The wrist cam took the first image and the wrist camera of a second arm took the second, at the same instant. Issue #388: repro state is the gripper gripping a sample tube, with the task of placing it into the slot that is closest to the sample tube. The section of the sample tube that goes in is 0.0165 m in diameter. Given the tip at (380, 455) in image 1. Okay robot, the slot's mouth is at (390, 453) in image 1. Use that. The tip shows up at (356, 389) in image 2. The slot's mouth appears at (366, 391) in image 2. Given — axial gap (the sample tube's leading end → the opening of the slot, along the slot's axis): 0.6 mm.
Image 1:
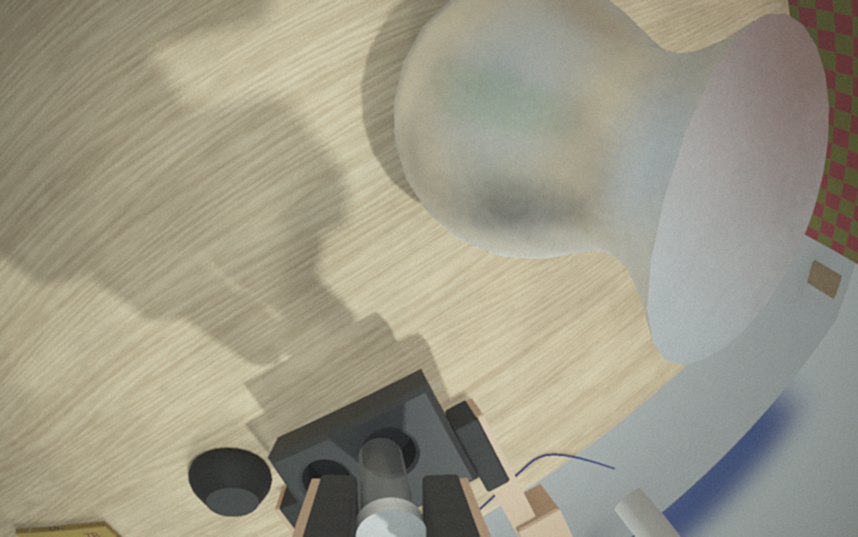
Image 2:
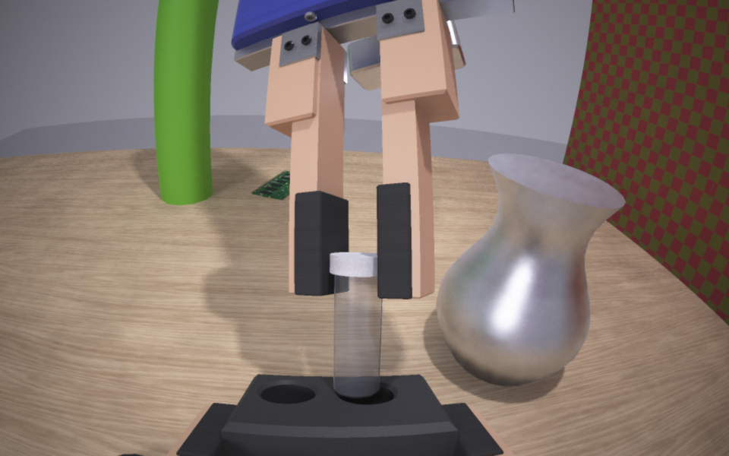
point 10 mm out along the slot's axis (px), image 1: (391, 465)
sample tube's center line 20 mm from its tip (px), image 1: (384, 483)
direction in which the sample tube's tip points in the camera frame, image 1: [-0.16, -0.08, 0.98]
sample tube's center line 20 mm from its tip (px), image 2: (357, 337)
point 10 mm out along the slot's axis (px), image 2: (366, 366)
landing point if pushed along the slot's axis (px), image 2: (356, 390)
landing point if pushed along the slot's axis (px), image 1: (380, 455)

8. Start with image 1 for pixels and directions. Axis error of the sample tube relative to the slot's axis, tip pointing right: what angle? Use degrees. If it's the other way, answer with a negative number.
-2

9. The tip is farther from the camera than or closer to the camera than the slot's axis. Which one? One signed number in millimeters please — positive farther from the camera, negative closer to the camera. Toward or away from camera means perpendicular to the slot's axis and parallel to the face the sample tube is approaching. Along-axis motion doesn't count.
0.2

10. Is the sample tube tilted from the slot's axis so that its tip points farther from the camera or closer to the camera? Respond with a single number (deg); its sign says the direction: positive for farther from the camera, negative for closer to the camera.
-3

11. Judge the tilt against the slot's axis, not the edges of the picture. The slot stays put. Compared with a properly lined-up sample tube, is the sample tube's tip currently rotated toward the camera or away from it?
The tip is rotated 3° toward the camera.

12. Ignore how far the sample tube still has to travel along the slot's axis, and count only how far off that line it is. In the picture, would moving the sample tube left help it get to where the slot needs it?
No

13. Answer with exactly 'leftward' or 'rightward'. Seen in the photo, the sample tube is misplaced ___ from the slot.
leftward

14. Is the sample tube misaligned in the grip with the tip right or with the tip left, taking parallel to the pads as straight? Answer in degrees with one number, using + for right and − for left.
-4
